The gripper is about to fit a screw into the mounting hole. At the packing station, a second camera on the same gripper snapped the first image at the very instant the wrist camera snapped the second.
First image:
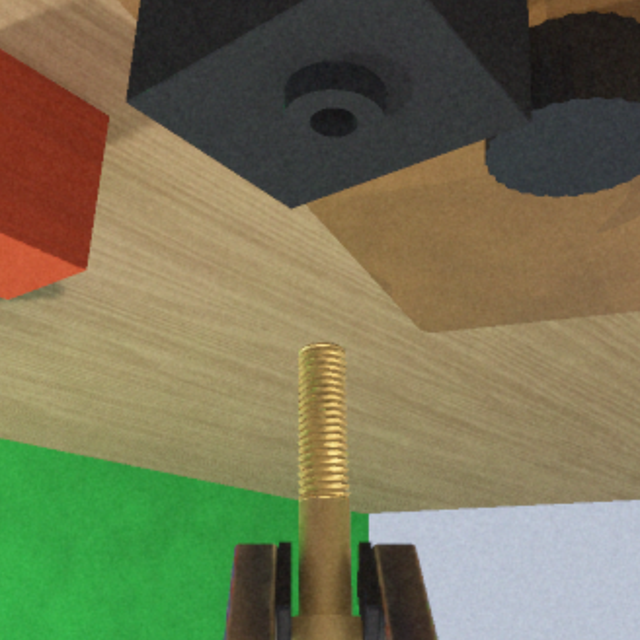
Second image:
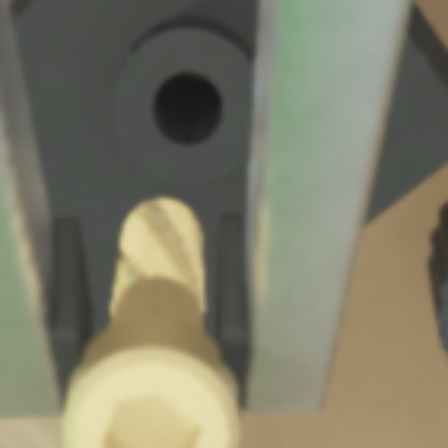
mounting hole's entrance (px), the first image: (333, 123)
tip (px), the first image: (322, 351)
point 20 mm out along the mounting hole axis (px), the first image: (329, 202)
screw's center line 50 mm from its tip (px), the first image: (325, 604)
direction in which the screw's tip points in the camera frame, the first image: [0.00, -0.93, 0.37]
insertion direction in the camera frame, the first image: [0.06, -0.96, 0.29]
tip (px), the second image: (162, 237)
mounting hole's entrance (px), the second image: (187, 109)
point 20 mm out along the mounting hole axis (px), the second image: (179, 150)
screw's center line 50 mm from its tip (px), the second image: (153, 387)
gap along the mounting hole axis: 54.6 mm
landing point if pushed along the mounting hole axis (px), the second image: (187, 107)
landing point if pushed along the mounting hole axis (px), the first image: (334, 122)

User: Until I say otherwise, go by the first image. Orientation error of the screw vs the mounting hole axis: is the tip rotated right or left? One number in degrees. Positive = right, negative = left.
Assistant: -3

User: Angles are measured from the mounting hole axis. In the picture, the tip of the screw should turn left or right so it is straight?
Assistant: right

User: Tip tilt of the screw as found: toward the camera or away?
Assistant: As found, the tip is tilted 5° away from the camera.

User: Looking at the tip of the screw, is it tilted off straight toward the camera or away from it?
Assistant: Away
